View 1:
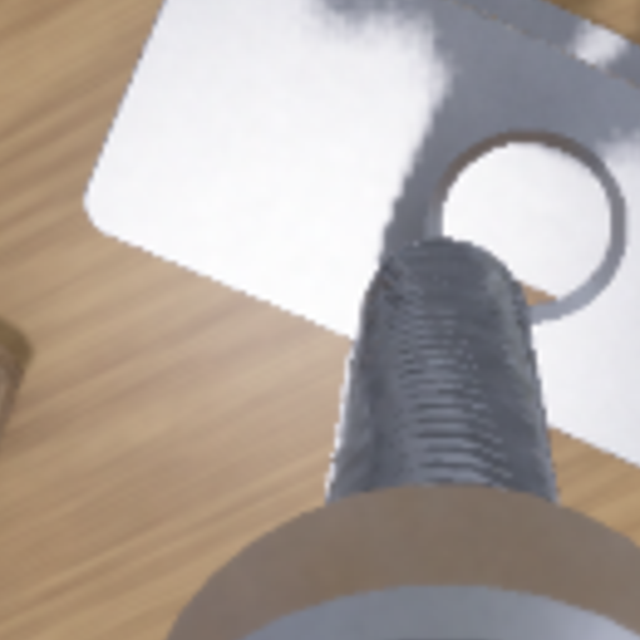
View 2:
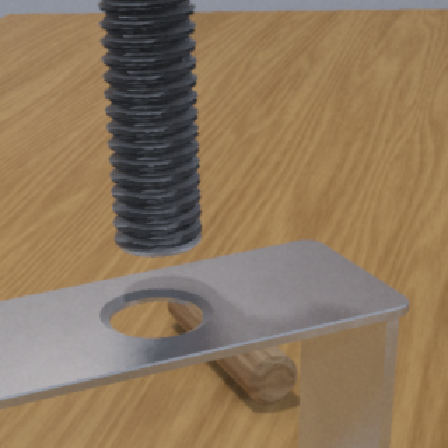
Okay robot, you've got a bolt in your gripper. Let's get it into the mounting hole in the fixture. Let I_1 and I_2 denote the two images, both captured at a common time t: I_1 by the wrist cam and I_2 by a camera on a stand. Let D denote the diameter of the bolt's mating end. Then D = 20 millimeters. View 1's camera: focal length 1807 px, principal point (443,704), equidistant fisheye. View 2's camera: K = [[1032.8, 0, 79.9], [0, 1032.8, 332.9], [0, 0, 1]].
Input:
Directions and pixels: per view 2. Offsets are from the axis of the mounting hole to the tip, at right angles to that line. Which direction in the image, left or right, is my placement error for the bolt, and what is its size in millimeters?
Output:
Right, 1 mm

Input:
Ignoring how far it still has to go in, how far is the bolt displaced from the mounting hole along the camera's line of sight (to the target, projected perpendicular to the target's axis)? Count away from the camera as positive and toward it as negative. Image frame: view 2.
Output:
+13 mm
